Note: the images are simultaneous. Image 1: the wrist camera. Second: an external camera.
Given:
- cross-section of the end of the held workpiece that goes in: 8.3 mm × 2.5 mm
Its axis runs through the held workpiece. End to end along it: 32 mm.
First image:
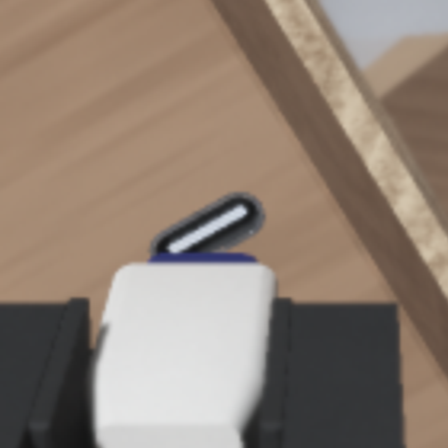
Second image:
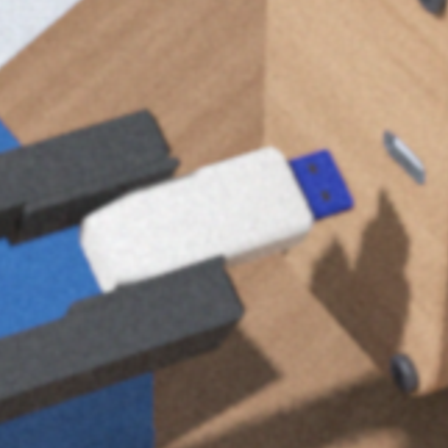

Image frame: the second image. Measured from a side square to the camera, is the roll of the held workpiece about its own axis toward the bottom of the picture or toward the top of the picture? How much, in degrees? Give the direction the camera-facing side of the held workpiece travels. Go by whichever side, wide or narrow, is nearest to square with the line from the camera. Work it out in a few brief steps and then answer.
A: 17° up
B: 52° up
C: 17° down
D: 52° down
Across its tip, its midline runs from (325, 149) to (354, 209)
Square to the camera, that would run from (329, 146) to (350, 211)
So it's rolled about 17° toward the top of the picture
Answer: A

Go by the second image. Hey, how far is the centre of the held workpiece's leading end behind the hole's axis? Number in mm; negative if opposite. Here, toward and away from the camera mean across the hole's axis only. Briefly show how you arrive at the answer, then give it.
The second image: tip at (339, 178), hole at (404, 157)
The first image: tip at (203, 268), hole at (207, 233)
Let g be the gap along the axis, d the offset away from the second image's camera, and s the offset downward in the second image
s ≈ 0.0 mm
In the second image it looks 7.9 mm out along the axis: 0.89 g + 0.45 d = 7.9
In the first image it looks 2.5 mm out along the axis: 0.36 g + 0.93 d + 0.12 s = 2.5
Solving: g = 9.3 mm, d = -0.9 mm
Answer: -0.9

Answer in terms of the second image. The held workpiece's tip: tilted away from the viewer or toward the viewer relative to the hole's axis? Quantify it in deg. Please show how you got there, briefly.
Tip at (339, 178)
30 mm back along its center line: (115, 251)
If it were straight, that would be at (114, 256)
The difference has a component of 1.9 px toward the viewer
At about 3.06 px/mm, that's 1.9 / 3.06 = 0.6 mm
Its back end leans asin(0.6 / 30) = 1° that way, so its tip points away from the viewer
Answer: away, 1°

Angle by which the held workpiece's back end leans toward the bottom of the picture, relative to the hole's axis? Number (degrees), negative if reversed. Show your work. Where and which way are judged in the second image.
Tip at (339, 178)
30 mm back along its center line: (115, 251)
If it were straight, that would be at (114, 256)
The difference has a component of 4.8 px toward the top of the picture
At about 8.71 px/mm, that's 4.8 / 8.71 = 0.6 mm
Its back end leans asin(0.6 / 30) = 1° that way, so its tip points toward the bottom of the picture
Answer: -1

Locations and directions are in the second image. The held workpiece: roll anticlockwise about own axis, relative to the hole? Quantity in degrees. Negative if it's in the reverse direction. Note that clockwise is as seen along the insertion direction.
-30

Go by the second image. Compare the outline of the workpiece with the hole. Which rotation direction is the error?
Clockwise
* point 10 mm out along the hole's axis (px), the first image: (200, 283)
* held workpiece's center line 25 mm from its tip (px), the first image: (177, 409)
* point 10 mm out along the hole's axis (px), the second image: (332, 181)
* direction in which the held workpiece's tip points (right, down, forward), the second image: [0.89, -0.28, 0.36]
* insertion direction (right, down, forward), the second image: [0.89, -0.30, 0.35]
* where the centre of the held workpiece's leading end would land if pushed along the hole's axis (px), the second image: (407, 155)
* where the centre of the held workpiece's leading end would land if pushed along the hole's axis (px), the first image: (209, 223)

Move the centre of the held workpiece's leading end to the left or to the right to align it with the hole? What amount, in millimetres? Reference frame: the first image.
left, 0.1 mm

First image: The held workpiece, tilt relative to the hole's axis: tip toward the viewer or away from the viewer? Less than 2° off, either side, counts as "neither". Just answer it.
neither
